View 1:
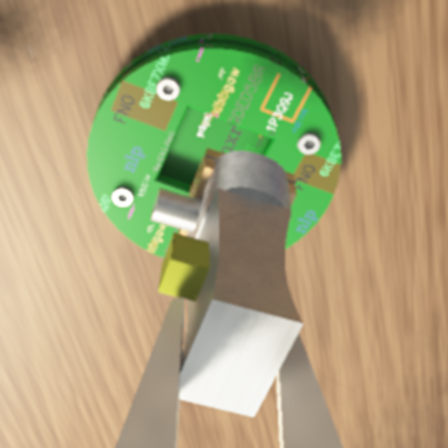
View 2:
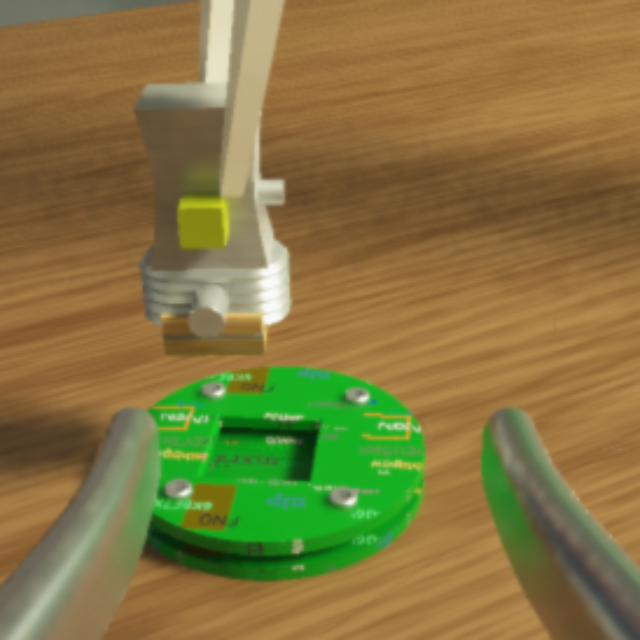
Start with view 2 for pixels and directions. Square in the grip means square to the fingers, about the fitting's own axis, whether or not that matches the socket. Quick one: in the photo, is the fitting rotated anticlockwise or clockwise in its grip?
It's rotated clockwise in its grip.
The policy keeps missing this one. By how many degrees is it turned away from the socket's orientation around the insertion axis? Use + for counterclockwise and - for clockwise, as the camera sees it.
5°
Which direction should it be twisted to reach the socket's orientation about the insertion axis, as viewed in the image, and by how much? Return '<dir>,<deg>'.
clockwise,5
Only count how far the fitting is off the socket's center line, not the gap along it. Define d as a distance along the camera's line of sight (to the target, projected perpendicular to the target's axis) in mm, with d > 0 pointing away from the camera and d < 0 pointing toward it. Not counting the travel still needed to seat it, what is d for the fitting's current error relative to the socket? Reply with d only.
4
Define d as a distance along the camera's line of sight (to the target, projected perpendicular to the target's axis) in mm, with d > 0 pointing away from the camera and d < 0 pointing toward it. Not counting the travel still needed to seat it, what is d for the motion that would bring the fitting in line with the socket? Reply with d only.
-4
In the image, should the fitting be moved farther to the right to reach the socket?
Yes
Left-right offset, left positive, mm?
8 mm
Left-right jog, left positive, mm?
-8 mm
